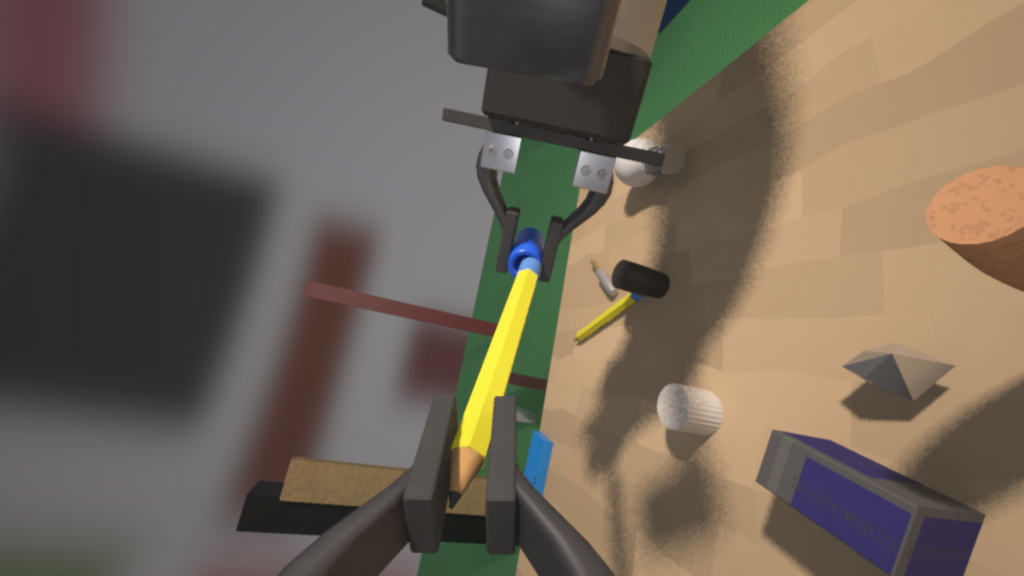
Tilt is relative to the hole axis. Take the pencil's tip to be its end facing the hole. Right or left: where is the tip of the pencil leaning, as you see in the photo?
right
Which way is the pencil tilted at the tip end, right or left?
Right
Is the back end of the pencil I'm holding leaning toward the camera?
No.
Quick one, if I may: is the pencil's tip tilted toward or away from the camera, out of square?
Toward
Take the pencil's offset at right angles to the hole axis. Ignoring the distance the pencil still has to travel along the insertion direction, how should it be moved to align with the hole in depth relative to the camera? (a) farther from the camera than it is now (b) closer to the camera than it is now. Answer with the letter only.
a
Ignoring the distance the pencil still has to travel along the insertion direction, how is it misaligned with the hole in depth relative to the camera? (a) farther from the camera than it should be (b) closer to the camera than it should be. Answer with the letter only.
b
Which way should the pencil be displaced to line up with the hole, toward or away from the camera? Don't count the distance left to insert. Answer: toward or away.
away
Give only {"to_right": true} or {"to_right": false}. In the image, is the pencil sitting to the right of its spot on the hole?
{"to_right": true}
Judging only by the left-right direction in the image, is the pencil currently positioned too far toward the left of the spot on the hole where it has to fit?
No
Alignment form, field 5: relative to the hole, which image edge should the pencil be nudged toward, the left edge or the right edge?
Left edge
